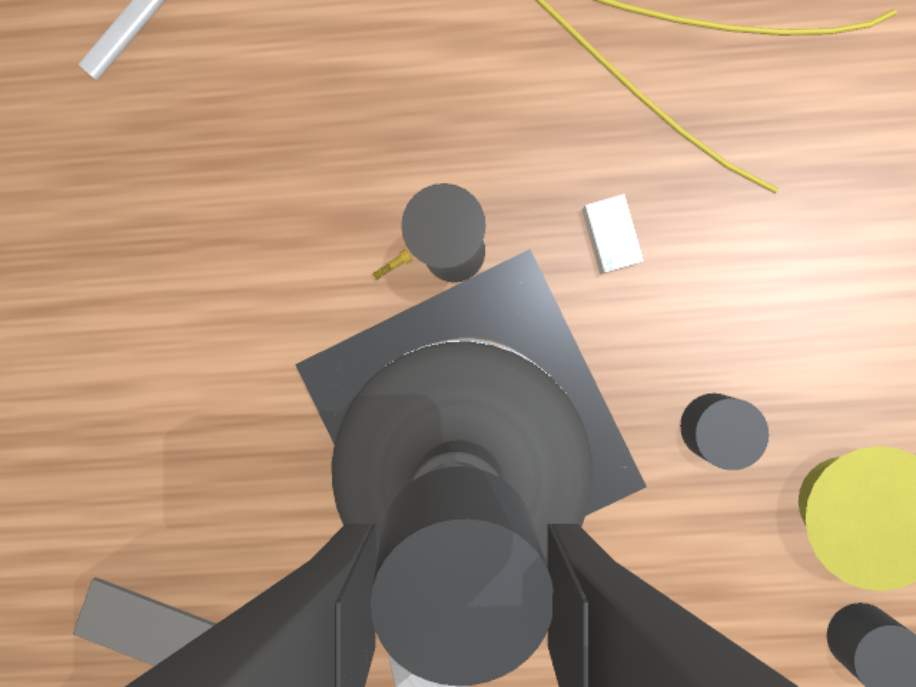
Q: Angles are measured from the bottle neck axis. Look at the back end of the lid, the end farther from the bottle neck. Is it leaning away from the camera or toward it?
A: Away

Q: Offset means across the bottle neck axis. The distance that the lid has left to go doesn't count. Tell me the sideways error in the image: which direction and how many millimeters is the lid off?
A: Right, 1.5 mm

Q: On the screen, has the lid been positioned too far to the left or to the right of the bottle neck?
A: It has been positioned too far to the right.

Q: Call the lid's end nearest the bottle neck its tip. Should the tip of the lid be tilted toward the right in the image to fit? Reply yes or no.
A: yes

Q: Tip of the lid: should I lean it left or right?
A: Right.
